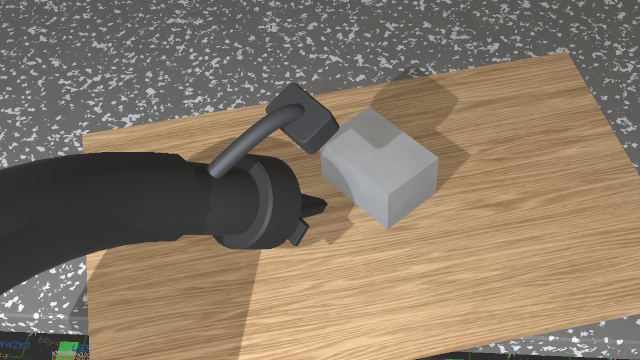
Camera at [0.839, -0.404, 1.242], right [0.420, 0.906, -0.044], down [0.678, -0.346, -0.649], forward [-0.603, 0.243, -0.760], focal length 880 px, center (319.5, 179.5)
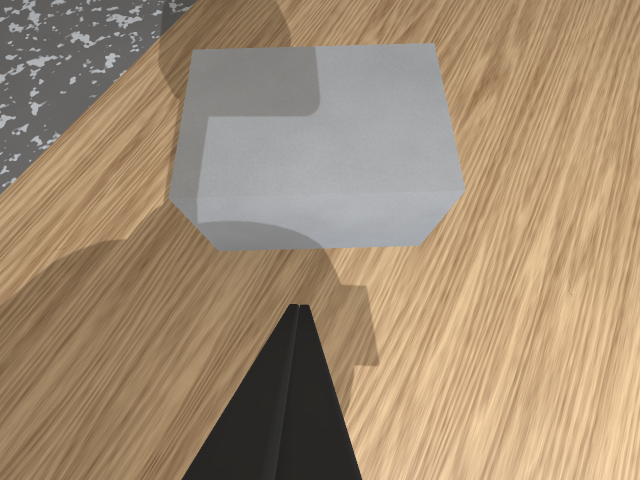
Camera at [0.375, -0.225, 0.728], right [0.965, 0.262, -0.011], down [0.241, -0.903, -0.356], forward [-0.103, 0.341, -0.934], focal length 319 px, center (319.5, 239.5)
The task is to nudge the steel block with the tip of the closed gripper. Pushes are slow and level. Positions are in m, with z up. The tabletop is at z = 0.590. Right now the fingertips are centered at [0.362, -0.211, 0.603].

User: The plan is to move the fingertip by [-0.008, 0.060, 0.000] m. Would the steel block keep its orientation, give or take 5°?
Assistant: Yes

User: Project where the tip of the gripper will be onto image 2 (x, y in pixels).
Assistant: [319, 179]

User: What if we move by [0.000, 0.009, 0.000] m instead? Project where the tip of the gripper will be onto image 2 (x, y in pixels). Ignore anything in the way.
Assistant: [306, 291]

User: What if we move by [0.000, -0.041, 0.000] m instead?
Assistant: [265, 433]

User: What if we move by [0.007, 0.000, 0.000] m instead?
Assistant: [317, 318]
